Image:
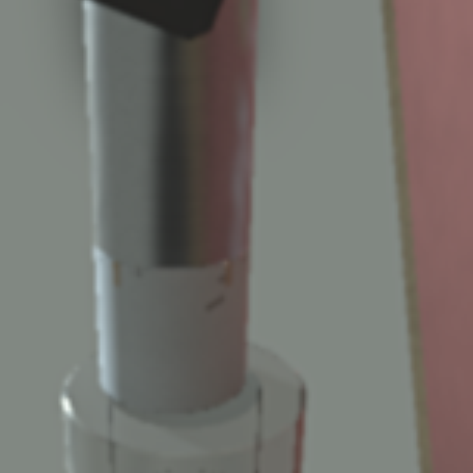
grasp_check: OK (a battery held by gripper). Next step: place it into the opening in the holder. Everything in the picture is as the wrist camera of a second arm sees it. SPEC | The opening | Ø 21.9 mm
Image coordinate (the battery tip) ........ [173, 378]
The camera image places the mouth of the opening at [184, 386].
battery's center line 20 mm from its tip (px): [172, 249]
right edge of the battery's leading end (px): [246, 377]
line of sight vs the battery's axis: 61 degrees
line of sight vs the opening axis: 60 degrees
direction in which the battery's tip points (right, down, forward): [0.00, 0.91, 0.42]
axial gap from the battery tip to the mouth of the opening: 0 mm
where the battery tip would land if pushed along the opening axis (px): [173, 379]
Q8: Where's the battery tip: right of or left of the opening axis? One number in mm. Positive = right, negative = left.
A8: -2
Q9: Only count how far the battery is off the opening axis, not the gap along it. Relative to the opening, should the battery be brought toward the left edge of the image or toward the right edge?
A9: It should be brought toward the right edge.
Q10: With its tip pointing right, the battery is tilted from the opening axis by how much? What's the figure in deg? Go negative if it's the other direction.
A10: 0
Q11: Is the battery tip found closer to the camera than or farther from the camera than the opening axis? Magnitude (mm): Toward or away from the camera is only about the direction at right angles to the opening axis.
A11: 2 mm farther
